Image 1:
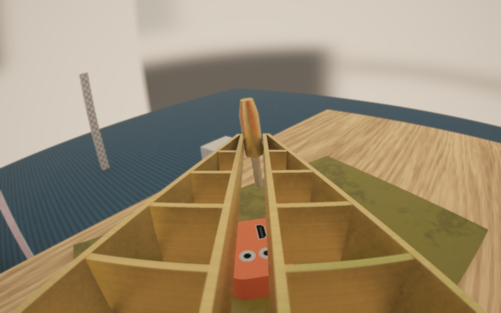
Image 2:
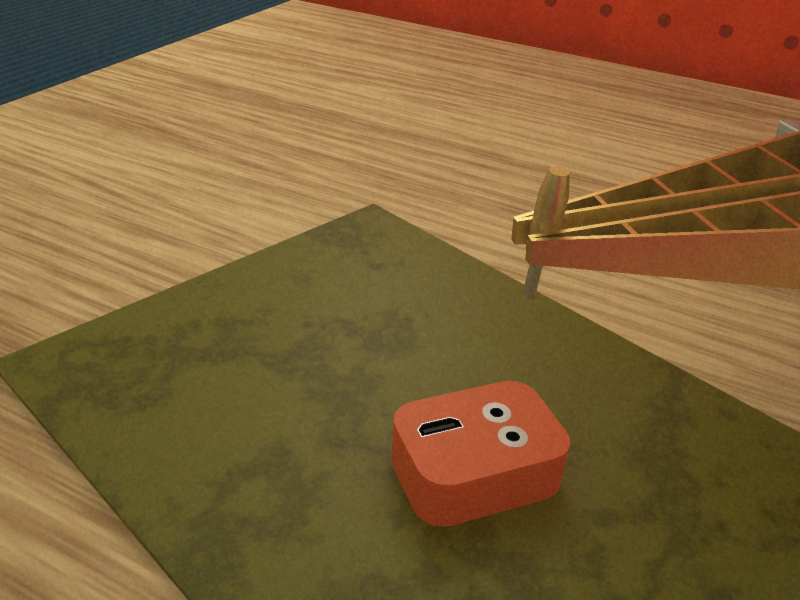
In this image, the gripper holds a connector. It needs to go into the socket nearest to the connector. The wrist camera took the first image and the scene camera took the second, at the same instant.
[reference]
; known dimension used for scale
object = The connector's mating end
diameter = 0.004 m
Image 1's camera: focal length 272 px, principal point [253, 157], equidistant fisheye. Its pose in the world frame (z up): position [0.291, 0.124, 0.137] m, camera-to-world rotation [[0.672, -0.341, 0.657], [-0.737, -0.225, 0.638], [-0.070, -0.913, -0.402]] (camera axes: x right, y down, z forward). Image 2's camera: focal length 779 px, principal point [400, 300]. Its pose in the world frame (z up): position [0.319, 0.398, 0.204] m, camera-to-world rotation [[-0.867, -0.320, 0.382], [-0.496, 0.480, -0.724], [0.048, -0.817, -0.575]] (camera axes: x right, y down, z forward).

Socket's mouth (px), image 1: [267, 253]
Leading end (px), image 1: [259, 186]
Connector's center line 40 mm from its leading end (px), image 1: [247, 108]
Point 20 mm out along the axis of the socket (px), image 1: [265, 227]
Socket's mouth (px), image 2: [496, 412]
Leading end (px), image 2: [528, 297]
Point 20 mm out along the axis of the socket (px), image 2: [503, 368]
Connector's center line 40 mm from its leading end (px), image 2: [556, 184]
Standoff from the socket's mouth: 49.4 mm
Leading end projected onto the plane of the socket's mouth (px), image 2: [507, 414]
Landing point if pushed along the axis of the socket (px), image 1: [264, 257]
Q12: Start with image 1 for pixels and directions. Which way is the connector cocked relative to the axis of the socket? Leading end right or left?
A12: Right
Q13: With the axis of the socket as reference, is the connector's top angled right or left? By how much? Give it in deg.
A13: Left, 4°
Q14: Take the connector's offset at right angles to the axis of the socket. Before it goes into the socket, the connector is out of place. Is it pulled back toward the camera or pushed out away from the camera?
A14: Pulled back
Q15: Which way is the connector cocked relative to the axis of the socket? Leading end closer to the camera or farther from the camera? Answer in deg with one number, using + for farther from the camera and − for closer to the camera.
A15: 2
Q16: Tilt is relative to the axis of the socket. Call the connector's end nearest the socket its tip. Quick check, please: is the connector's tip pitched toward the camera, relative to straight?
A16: No
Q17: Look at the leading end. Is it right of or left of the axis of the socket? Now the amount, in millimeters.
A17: Left, 1.8 mm
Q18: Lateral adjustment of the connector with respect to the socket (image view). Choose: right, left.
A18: Right
